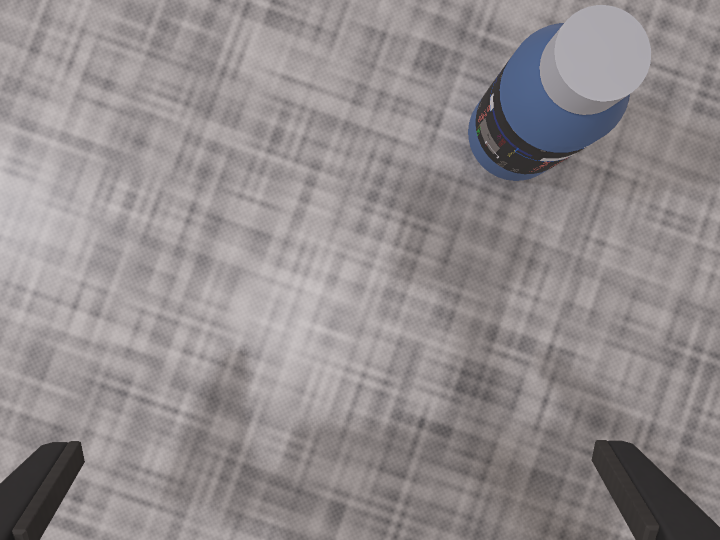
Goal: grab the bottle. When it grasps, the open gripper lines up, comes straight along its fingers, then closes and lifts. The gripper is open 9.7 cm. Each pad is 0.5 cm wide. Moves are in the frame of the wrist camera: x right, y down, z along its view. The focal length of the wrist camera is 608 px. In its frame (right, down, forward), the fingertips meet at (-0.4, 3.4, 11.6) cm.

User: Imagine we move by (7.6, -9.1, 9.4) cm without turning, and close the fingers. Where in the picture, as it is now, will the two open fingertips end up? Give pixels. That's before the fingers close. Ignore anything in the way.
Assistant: (428, 102) and (707, 106)

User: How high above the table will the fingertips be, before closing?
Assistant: 5.1 cm

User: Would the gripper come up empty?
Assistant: No

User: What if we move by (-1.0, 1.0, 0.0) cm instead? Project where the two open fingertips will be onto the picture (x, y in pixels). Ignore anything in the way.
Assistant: (32, 504) and (542, 502)

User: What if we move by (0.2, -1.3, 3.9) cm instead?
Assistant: (163, 351) and (542, 352)

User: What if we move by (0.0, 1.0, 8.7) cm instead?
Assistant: (202, 404) and (493, 404)

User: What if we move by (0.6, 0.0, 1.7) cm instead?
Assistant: (147, 427) and (591, 426)

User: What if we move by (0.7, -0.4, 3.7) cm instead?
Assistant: (179, 391) and (564, 391)

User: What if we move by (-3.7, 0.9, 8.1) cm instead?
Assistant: (83, 403) and (384, 403)

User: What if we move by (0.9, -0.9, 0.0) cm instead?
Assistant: (134, 400) and (641, 400)
